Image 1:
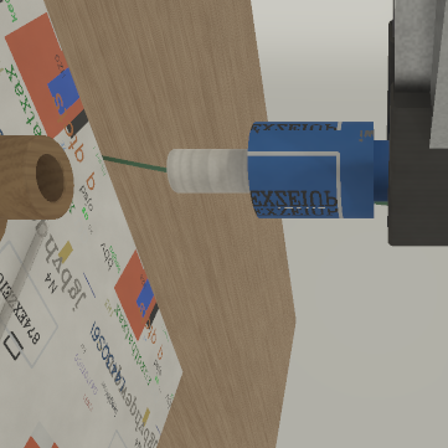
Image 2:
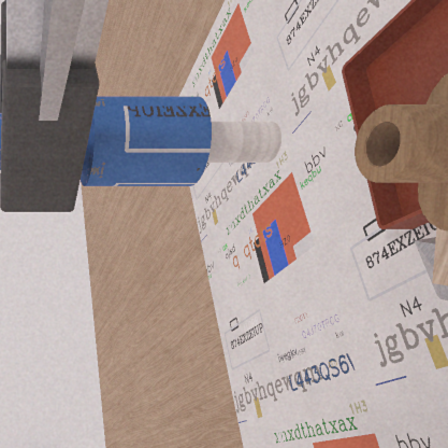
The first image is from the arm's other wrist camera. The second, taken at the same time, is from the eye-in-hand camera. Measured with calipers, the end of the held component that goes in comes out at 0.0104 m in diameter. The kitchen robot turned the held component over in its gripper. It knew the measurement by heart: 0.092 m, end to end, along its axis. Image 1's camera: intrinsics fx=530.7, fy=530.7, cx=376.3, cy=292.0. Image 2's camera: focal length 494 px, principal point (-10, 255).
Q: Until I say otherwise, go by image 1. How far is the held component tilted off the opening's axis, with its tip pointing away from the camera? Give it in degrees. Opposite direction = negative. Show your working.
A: Tip at (174, 171)
30 mm back along its center line: (300, 171)
If it were straight, that would be at (300, 171)
The difference has a component of 0.0 px nearer to the camera
At about 0.59 px/mm, that's 0.0 / 0.59 = 0.0 mm
Its rear end leans asin(0.0 / 30) = 0° that way
Final answer: 0
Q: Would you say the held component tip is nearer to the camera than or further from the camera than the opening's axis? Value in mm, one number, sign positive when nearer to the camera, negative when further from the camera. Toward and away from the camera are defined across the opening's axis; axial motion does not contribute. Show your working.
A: Image 1: tip at (174, 171), opening at (51, 178)
Image 2: tip at (270, 142), opening at (381, 144)
Let g be the gap along the axis, d the offset away from image 1's camera, and s the offset downward in image 1
s ≈ -1.6 mm
In image 1 it looks 25.5 mm out along the axis: 0.86 g + 0.51 d = 25.5
In image 2 it looks -0.5 mm across the axis (down is positive): 0.99 d + 0.16 s = -0.5
Solving: g = 29.8 mm, d = -0.2 mm
Final answer: +0.2
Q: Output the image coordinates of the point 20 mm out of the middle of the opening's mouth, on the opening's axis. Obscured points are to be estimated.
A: (134, 178)
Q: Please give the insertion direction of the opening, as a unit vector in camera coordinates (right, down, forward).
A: [-1.00, 0.00, 0.00]
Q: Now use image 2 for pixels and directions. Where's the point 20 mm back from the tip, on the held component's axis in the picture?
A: (192, 142)
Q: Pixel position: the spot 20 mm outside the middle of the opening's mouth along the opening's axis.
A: (304, 144)
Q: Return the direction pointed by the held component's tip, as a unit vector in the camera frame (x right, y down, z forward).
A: [1.00, 0.00, 0.00]
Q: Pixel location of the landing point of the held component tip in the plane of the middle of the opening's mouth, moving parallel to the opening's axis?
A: (386, 142)
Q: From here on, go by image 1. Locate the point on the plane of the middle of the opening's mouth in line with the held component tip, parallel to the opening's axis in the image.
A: (50, 171)
